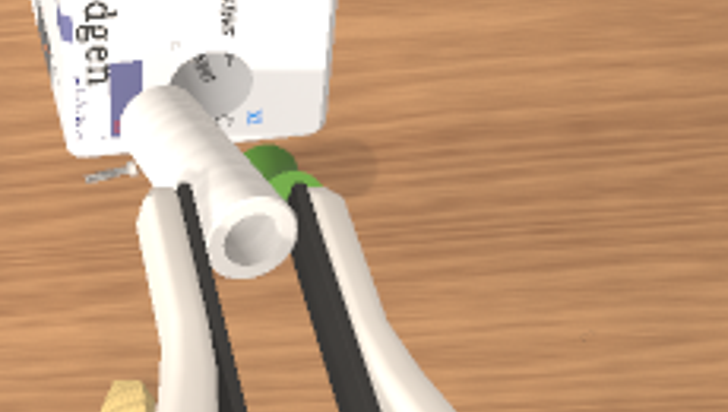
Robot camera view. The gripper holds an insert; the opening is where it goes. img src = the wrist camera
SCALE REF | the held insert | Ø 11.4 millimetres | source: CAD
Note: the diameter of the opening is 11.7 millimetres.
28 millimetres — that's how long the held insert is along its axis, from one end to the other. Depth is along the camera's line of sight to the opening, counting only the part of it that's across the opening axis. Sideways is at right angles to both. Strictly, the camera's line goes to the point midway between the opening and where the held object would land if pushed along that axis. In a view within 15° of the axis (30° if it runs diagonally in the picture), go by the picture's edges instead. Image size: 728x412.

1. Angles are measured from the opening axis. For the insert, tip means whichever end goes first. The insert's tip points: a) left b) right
a
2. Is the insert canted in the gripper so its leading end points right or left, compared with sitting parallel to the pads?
Left
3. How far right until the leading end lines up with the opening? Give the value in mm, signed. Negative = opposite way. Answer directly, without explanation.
8
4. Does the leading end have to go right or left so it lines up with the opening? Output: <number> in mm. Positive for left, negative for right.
-8
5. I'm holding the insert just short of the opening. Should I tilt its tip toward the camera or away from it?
Toward the camera.
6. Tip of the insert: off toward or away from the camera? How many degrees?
Away, 3°
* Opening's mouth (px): (210, 86)
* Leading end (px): (159, 122)
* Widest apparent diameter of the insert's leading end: 84 px
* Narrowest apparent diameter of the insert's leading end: 67 px
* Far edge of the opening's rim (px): (222, 116)
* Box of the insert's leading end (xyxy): [119, 85, 198, 157]
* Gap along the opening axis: 6 mm
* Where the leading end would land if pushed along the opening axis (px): (150, 97)
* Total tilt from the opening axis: 12°
